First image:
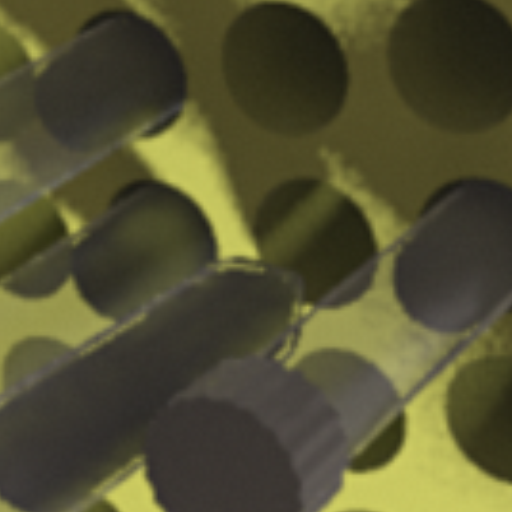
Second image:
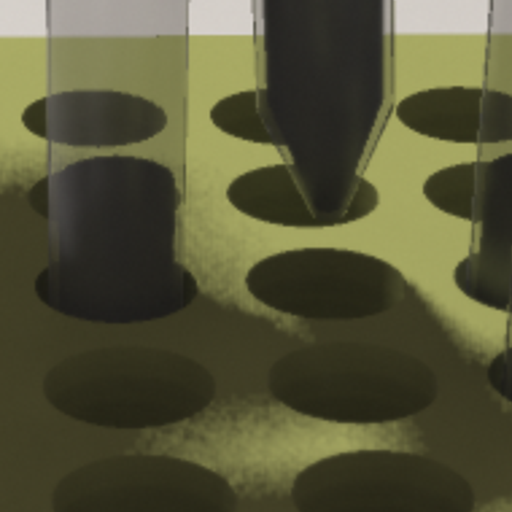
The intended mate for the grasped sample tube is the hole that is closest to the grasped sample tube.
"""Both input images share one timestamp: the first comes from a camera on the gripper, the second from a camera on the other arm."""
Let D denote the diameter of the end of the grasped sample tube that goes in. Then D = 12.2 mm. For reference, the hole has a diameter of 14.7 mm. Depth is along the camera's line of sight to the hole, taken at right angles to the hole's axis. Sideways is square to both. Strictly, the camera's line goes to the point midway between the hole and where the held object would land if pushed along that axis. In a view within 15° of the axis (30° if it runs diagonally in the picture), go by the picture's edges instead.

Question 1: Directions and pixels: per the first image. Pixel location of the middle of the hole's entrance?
(314, 244)

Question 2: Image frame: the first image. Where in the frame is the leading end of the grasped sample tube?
(290, 285)

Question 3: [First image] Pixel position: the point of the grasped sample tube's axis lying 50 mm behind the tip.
(49, 446)

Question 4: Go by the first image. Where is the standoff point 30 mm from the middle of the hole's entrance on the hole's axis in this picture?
(169, 357)

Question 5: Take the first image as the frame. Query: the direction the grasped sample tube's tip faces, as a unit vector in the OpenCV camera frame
[0.50, -0.26, 0.83]

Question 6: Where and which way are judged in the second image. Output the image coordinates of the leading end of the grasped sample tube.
(328, 212)

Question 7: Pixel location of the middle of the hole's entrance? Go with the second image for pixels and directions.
(326, 282)

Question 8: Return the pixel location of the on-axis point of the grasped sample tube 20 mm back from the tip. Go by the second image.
(323, 10)

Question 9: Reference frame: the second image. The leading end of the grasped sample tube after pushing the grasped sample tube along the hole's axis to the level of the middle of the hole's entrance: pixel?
(325, 271)

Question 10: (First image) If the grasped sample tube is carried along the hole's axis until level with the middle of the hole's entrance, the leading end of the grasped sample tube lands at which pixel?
(317, 264)

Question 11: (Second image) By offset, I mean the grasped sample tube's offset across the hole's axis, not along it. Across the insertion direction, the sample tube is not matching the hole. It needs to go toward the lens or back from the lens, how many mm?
Toward the lens, 2.3 mm.

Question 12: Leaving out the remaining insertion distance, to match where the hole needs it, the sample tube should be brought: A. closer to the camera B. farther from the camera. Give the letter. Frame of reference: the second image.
A

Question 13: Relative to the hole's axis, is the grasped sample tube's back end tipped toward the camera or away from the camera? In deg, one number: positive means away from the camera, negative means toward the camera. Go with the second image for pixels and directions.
-6

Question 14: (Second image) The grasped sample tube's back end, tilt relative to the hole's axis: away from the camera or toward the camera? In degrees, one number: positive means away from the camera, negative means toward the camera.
-6

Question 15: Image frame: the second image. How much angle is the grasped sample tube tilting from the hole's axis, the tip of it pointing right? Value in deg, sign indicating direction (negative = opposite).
4

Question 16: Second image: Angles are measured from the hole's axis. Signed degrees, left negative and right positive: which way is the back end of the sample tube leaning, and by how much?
-4°

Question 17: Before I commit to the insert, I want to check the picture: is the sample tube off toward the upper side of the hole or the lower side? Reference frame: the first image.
It's off toward the lower side in the picture.

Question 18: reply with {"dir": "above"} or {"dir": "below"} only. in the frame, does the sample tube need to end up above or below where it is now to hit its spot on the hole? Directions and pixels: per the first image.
{"dir": "above"}
